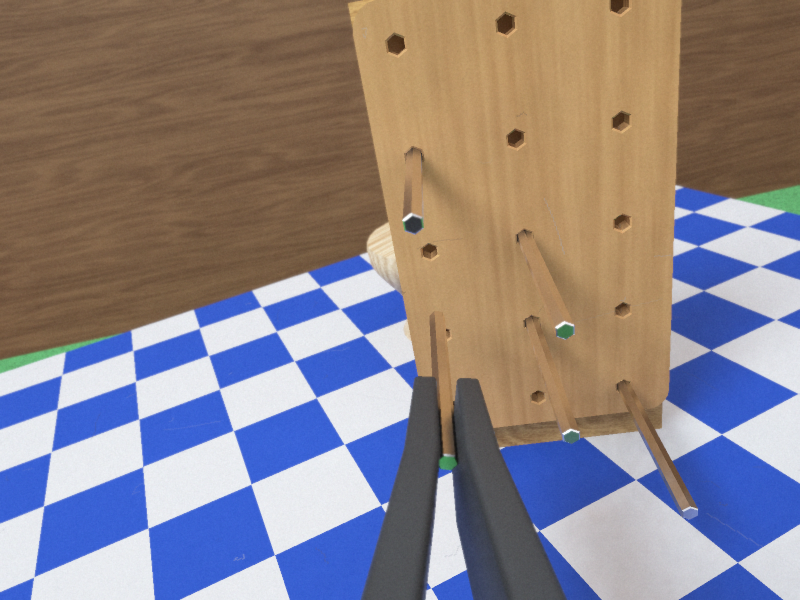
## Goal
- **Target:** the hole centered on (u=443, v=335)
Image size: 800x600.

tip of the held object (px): (437, 316)
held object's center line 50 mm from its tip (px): (444, 421)
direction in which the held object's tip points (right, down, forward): [0.02, -0.45, 0.89]
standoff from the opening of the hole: 16.6 mm
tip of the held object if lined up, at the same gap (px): (445, 362)
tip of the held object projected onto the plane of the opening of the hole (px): (435, 292)
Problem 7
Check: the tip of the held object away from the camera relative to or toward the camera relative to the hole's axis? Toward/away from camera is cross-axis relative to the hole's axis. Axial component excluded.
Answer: toward
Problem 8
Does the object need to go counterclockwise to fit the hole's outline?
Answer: No
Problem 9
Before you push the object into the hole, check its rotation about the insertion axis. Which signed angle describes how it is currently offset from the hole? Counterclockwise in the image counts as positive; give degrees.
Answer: +11.5°
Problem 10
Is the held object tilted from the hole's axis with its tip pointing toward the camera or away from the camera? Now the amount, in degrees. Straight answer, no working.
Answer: toward, 0.1 degrees
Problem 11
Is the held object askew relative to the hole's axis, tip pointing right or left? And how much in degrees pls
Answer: left, 0.2 degrees
